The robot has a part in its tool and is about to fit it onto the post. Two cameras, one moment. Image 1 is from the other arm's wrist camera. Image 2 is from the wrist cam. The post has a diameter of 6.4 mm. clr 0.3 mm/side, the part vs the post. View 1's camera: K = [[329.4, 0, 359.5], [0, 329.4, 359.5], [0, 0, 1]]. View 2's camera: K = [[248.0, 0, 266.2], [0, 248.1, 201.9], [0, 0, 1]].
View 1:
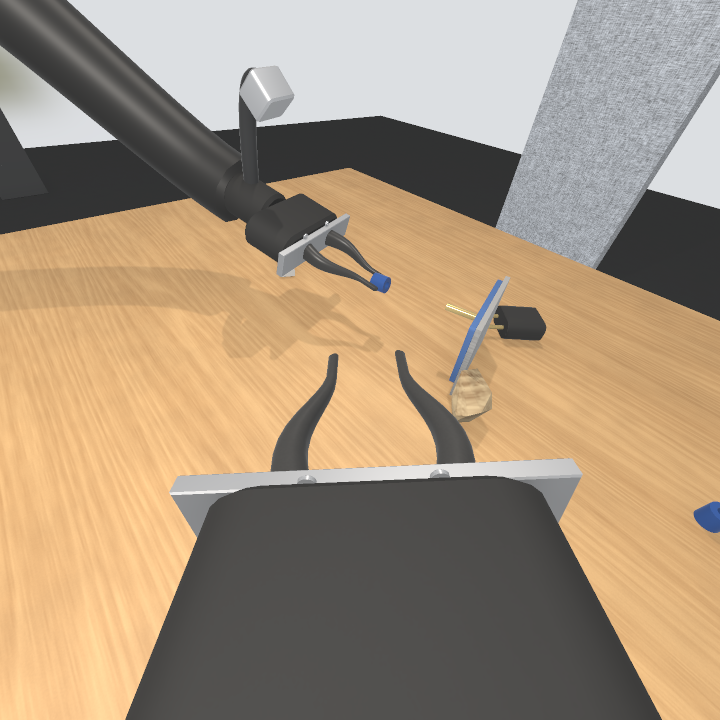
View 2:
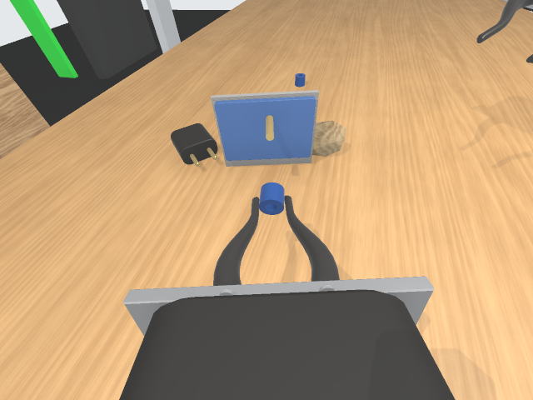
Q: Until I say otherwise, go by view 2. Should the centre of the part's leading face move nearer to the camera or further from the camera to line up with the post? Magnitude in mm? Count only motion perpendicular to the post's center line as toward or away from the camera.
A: Nearer, 0.9 mm
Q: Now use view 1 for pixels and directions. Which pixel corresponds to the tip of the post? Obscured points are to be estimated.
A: (446, 306)
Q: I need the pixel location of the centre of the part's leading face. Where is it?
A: (386, 285)
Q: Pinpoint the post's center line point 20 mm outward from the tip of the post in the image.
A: (425, 298)
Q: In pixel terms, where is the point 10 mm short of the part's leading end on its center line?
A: (377, 282)
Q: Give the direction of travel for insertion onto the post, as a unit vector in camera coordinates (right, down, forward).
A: [0.85, 0.41, -0.32]
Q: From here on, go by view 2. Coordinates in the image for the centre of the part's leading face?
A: (272, 190)
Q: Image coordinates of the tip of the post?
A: (269, 137)
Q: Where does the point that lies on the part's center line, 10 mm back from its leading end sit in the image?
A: (271, 202)
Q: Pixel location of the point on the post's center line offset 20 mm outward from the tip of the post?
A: (270, 152)
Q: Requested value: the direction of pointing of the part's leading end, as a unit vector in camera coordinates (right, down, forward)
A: [0.07, -0.78, 0.62]
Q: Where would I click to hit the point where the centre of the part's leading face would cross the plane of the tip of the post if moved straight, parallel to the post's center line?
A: (271, 138)
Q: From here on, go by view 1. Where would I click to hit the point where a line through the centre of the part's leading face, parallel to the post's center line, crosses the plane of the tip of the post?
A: (445, 307)
